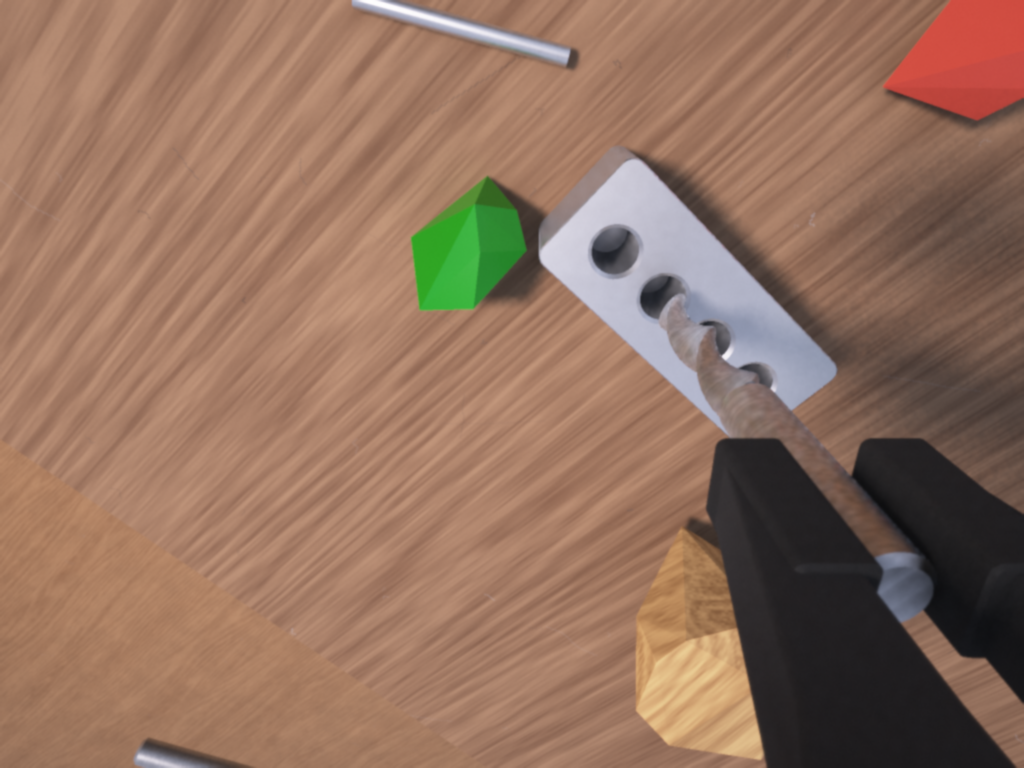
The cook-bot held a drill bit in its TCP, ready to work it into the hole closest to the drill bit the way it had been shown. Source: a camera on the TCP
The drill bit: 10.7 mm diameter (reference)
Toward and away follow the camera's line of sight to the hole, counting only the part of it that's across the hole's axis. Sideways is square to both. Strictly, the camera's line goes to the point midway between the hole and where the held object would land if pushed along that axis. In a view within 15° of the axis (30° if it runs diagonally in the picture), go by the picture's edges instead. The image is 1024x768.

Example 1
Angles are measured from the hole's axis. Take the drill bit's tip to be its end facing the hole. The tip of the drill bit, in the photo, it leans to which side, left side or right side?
left
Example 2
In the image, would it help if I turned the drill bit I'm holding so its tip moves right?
Yes
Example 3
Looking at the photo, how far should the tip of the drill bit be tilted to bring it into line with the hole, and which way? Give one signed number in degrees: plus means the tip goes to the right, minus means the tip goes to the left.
2.8°
